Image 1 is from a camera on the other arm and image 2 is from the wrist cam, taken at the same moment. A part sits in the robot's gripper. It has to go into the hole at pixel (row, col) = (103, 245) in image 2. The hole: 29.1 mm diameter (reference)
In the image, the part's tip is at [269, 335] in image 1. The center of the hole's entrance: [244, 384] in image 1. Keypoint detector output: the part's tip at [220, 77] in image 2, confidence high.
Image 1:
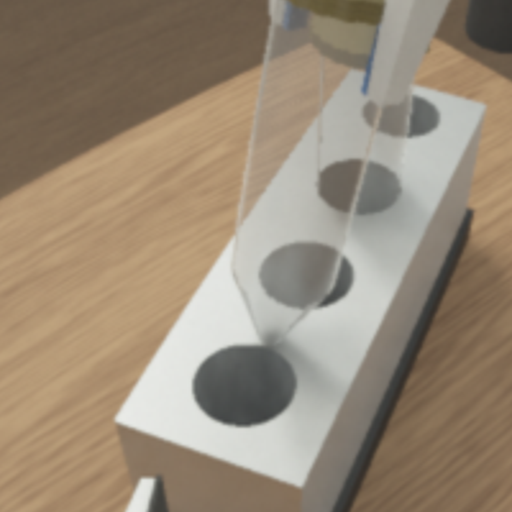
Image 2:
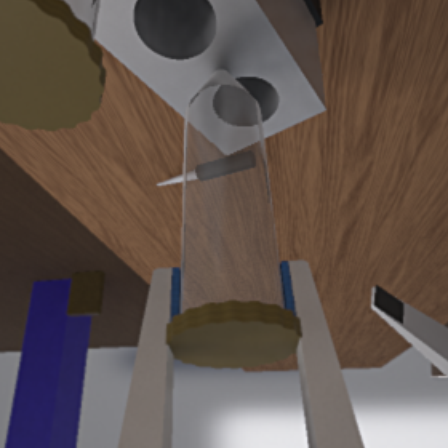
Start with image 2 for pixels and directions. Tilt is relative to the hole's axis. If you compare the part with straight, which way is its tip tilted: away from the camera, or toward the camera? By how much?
Away from the camera, 9 degrees

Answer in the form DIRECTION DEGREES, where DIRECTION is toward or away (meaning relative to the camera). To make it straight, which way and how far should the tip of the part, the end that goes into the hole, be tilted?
toward 9

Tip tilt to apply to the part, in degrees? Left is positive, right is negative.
-2°

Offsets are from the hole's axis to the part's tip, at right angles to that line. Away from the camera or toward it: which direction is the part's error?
Toward the camera.

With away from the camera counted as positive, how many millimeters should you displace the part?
15 mm
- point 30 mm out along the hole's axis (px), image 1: [239, 311]
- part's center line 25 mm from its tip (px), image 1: [283, 271]
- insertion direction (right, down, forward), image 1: [-0.06, 0.54, 0.84]
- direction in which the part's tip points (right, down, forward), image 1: [-0.21, 0.59, 0.78]
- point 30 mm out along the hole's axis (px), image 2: [247, 160]
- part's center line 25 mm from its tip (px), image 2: [223, 118]
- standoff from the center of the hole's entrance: 1 mm
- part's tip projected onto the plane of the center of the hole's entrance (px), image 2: [220, 76]
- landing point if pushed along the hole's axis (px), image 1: [269, 337]
